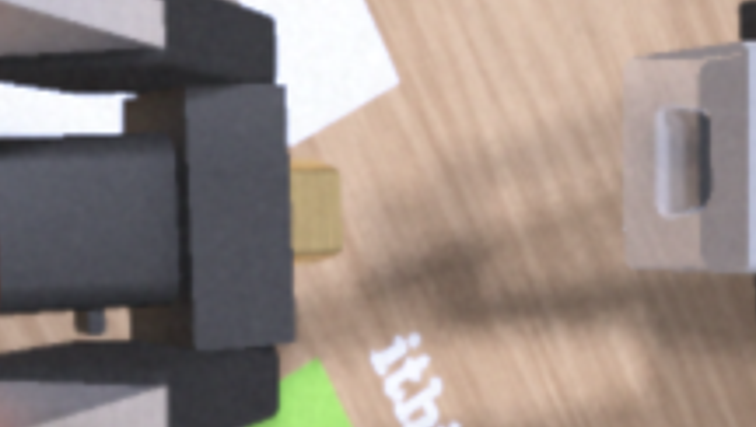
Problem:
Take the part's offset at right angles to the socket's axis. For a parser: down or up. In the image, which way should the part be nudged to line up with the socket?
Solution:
up
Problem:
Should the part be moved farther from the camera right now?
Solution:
No
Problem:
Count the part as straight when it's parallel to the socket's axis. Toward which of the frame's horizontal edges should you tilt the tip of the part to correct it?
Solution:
Toward the bottom edge
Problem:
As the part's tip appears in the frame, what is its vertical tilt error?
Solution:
Tip tilted up
